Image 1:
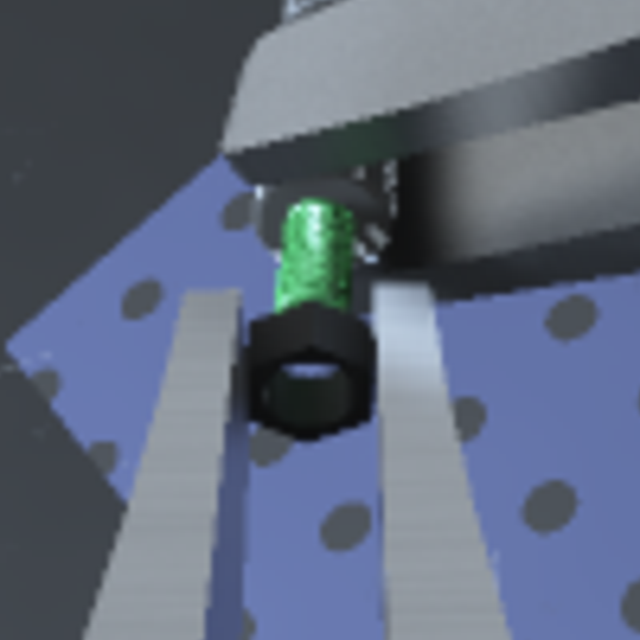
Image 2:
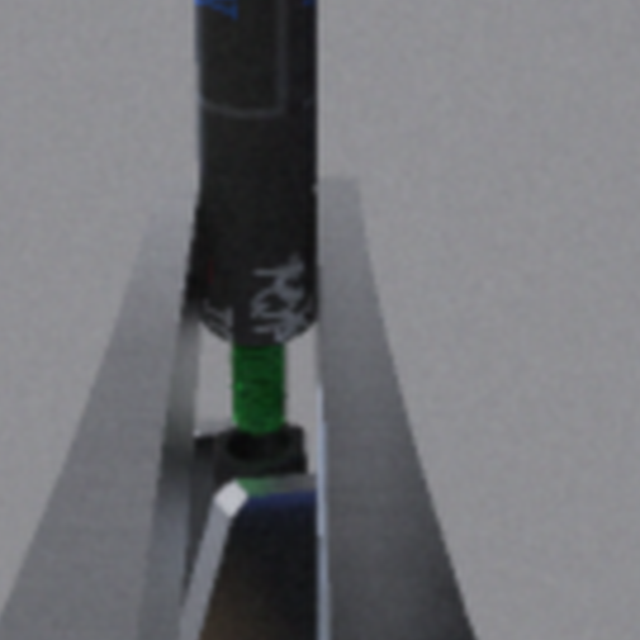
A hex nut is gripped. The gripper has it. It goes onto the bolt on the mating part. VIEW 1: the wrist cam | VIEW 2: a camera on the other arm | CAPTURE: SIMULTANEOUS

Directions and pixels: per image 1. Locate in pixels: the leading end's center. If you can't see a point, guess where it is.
(310, 345)
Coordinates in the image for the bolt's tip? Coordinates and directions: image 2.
(259, 418)
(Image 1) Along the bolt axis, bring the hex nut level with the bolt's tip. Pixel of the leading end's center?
(312, 319)
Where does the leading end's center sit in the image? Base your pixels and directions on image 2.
(258, 443)
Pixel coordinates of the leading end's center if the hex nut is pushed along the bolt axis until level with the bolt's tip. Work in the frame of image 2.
(258, 419)
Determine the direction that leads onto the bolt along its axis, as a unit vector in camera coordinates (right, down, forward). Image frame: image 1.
[0.05, -0.58, 0.81]
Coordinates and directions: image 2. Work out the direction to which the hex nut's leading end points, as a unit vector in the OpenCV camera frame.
[-0.10, -0.94, -0.32]
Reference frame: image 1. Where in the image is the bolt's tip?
(310, 322)
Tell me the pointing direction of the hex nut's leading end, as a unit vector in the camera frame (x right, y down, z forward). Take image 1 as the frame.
[-0.02, -0.64, 0.76]
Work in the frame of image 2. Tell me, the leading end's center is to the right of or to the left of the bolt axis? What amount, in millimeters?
0.2 mm left
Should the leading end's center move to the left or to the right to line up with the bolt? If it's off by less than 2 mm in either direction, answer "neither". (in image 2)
neither
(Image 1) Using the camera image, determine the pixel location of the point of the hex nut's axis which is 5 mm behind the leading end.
(310, 395)
